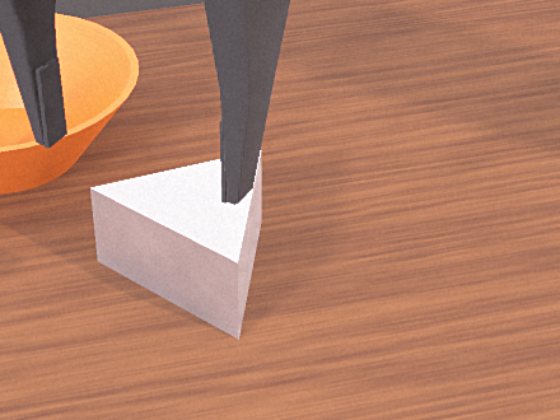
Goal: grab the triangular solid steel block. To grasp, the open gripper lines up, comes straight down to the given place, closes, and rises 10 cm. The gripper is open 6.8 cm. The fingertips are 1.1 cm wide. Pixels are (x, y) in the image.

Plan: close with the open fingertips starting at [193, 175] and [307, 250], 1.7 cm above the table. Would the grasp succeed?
No
